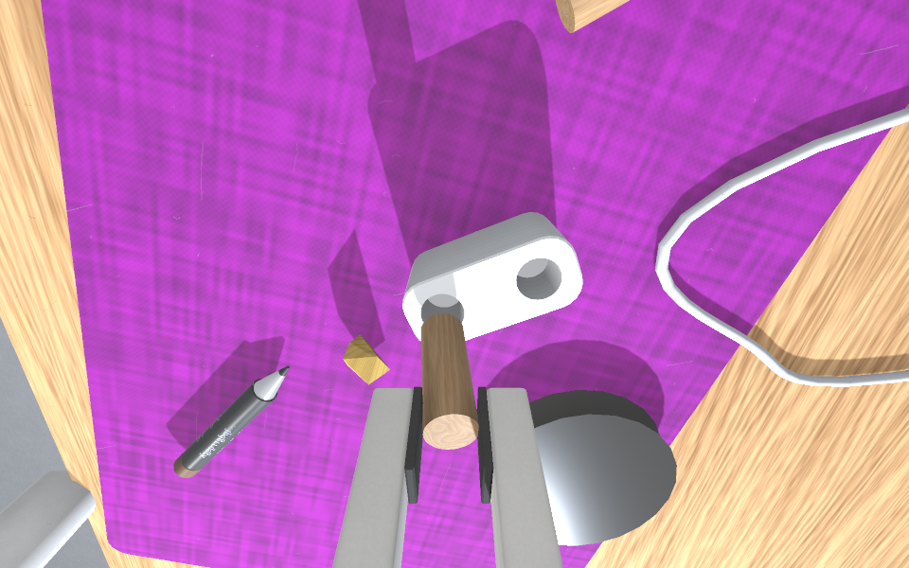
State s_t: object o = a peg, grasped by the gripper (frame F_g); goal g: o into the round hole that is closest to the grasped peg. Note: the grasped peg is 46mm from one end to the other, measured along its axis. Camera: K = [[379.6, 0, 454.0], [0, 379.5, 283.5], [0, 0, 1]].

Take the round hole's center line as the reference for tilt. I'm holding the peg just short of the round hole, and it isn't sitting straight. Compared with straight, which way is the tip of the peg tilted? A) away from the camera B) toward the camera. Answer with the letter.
B

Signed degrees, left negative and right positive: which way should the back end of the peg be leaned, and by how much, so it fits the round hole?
-6°

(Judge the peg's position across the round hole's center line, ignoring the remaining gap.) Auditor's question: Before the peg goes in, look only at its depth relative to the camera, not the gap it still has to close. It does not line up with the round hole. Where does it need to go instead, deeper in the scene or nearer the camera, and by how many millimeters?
Nearer the camera, 3.6 mm

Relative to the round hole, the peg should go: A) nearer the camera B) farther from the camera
A
